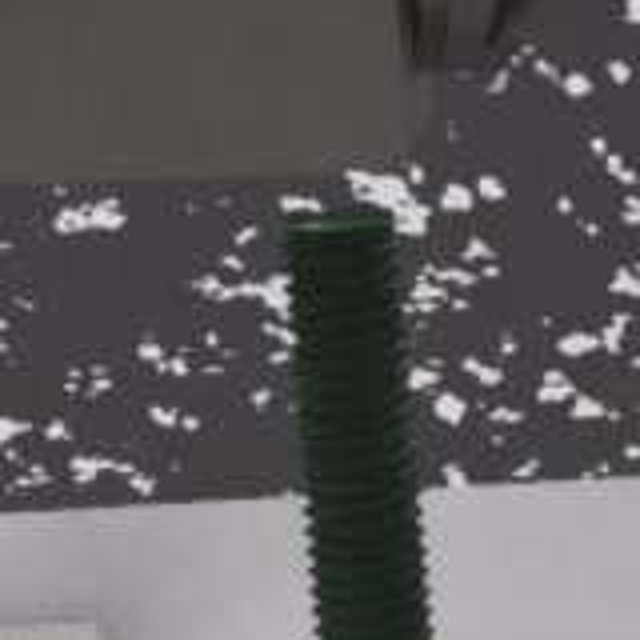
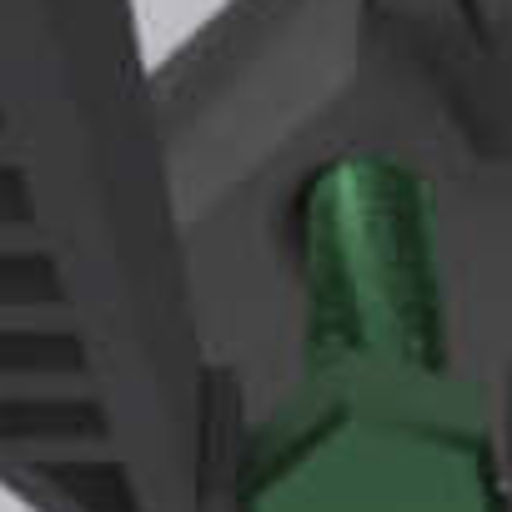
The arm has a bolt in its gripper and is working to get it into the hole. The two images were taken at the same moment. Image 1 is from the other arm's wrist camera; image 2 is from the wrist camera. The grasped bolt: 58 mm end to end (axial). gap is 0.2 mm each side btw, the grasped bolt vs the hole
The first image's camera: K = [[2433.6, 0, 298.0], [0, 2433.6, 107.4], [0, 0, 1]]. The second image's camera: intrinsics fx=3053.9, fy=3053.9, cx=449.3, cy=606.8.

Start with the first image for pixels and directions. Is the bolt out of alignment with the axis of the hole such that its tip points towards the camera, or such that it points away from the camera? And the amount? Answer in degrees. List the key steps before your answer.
Tip at (335, 213)
30 mm back along its center line: (369, 585)
If it were straight, that would be at (353, 586)
The difference has a component of 0.3 px away from the camera
At about 3.12 px/mm, that's 0.3 / 3.12 = 0.1 mm
Its tail end leans asin(0.1 / 30) = 0° that way
Answer: 0 deg
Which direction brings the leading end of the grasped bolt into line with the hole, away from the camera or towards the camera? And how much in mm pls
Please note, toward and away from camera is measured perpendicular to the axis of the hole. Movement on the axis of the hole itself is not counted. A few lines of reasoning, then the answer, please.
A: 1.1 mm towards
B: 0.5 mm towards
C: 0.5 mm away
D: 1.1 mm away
The first image: tip at (335, 213), hole at (289, 165)
The second image: tip at (374, 213), hole at (349, 230)
Let g be the gap along the axis, d the offset away from the first image's camera, and s the offset to the right in the first image
s ≈ 3.5 mm
In the first image it looks 4.0 mm out along the axis: 1.0 g - 0.08 d = 4.0
In the second image it looks -1.5 mm out along the axis: 0.37 g + 0.68 d - 0.63 s = -1.5
Solving: g = 3.9 mm, d = -1.1 mm
Answer: D
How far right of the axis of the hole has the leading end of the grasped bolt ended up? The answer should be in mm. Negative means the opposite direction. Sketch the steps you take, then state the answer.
Tip at (335, 213), hole at (289, 165)
Gap along the axis ≈ 3.9 mm
Pushed straight in, it lands at (333, 164)
Its miss has a component of 44.0 px right
Scale that way ≈ 12.57 px/mm
Offset = 44.0 / 12.57 = 3.5 mm
Answer: 3.5
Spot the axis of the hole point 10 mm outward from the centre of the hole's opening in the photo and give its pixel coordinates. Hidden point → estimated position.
(295, 290)
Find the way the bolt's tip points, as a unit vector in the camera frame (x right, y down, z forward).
[-0.09, -0.99, -0.06]
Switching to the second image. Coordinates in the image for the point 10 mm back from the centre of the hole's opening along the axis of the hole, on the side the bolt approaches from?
(344, 278)
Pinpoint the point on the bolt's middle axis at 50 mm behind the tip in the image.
(377, 482)
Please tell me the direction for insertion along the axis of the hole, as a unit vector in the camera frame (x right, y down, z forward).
[0.01, -0.48, 0.88]
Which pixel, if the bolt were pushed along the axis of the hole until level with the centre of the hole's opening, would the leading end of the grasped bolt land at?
(376, 195)
